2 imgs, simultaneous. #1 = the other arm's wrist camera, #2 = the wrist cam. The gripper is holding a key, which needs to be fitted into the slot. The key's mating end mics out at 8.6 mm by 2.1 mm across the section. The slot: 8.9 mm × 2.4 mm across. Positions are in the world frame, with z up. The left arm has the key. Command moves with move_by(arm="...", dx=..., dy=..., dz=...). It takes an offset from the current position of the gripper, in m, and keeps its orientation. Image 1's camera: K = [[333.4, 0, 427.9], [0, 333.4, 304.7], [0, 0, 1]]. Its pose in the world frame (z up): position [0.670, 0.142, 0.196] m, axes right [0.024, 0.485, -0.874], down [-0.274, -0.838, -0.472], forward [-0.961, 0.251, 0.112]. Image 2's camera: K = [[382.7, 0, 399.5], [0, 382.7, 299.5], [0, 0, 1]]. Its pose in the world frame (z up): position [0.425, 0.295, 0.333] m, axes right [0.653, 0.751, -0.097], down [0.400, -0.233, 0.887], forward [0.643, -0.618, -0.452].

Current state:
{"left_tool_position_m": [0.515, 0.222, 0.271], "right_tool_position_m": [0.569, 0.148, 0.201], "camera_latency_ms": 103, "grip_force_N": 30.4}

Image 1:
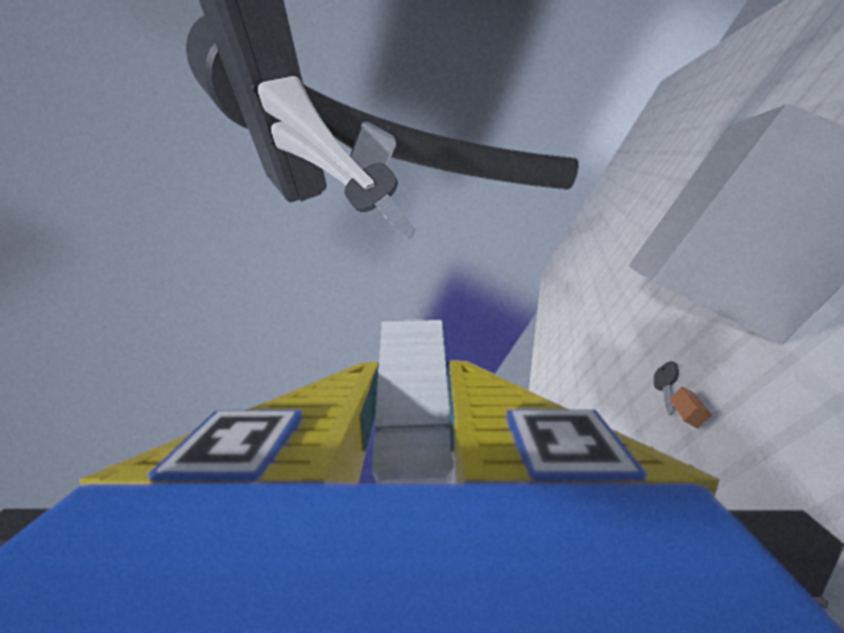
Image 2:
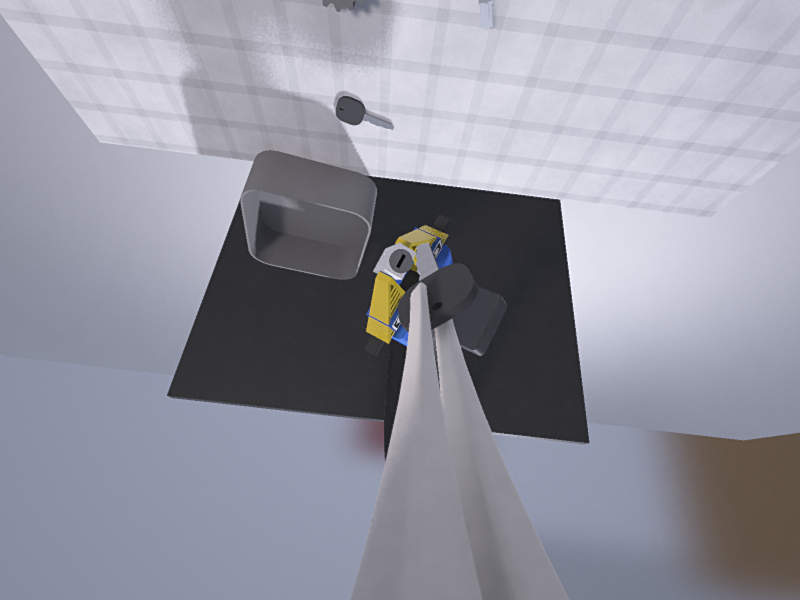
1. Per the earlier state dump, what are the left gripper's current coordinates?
[0.515, 0.222, 0.271]
